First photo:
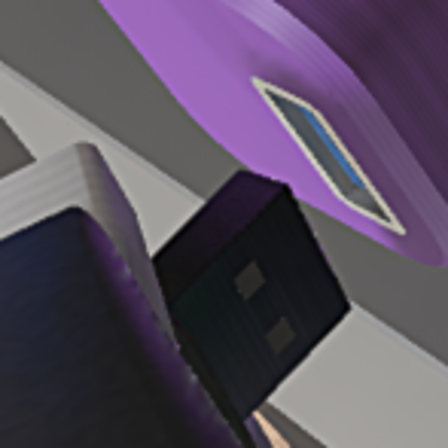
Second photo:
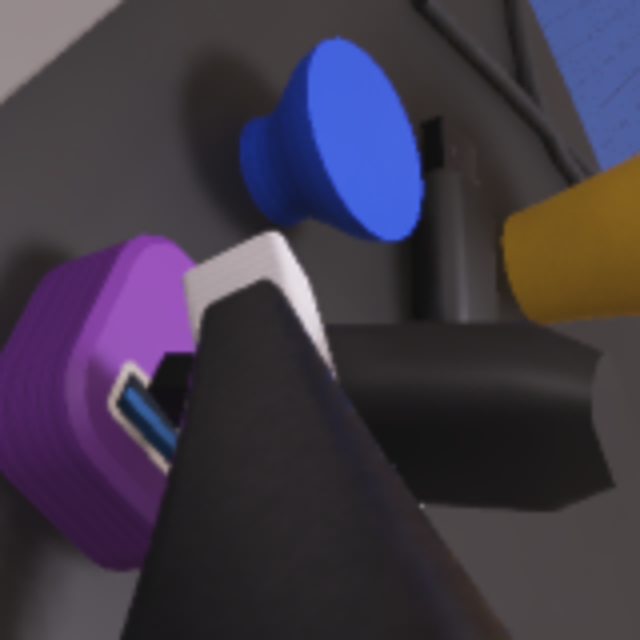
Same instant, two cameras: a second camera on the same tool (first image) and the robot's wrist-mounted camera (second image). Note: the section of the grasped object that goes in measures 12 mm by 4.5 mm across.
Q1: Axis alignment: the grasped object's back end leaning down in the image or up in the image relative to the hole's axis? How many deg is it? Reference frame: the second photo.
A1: 12° down
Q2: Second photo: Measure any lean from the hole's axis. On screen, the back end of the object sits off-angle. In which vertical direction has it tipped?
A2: Down
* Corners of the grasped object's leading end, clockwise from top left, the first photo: (239, 164), (290, 181), (356, 309), (305, 289)
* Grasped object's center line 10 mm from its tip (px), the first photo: (195, 343)
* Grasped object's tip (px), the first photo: (298, 237)
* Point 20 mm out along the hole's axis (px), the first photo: (115, 381)
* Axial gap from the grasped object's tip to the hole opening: 5.1 mm
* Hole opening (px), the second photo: (158, 427)
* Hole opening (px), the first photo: (329, 156)
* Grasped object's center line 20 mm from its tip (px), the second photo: (364, 415)
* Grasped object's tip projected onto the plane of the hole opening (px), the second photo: (143, 419)
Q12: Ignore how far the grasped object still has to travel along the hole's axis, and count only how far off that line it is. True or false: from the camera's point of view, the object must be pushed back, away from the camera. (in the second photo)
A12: True
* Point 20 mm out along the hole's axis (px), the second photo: (325, 389)
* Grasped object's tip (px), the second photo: (182, 410)
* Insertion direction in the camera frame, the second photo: [-0.68, 0.22, 0.70]
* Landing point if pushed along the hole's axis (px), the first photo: (352, 181)
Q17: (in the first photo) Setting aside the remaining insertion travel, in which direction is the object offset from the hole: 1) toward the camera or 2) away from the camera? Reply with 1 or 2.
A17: 2
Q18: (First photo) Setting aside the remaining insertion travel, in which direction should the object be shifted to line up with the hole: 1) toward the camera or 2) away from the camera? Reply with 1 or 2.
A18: 1
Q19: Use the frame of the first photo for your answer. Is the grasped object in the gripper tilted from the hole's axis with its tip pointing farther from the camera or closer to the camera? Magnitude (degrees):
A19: 12° farther
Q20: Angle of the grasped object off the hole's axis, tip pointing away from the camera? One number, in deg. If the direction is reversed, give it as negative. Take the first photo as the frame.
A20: 12
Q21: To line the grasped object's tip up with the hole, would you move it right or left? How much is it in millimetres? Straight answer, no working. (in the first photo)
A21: 2.1 mm left
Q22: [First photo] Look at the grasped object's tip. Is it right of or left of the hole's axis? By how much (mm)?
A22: 2.1 mm right
